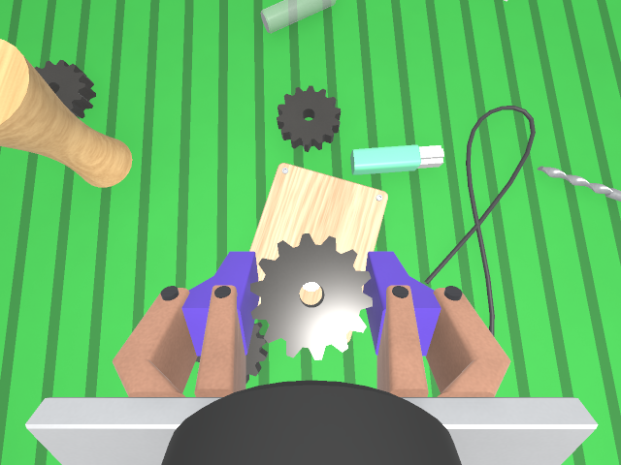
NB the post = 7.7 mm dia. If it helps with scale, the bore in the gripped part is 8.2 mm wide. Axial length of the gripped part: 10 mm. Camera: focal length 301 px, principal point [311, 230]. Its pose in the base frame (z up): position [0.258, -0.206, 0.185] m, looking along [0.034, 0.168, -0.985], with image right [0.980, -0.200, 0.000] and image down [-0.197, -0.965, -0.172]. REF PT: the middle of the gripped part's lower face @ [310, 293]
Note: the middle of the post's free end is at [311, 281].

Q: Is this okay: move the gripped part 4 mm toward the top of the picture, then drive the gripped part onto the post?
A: Yes. It's already straight, so go ahead.
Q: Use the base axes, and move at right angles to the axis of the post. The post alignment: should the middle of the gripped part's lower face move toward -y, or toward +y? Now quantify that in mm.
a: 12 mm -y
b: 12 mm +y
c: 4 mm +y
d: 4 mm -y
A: c
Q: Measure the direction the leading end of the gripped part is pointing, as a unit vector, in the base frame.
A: [-0.03, 0.02, -1.00]
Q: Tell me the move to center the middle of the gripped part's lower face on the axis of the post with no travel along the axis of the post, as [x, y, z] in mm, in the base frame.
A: [0.9, 4.1, 0.0]
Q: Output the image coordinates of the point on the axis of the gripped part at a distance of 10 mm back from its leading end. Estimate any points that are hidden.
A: [311, 294]
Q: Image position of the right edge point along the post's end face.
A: [320, 281]
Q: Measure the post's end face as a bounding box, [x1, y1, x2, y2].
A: [301, 271, 320, 291]
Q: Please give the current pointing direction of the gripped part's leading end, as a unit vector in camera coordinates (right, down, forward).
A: [-0.03, 0.16, 0.99]
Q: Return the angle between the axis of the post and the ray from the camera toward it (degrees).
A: 0 deg
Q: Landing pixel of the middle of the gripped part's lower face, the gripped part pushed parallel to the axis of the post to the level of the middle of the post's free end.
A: [310, 292]
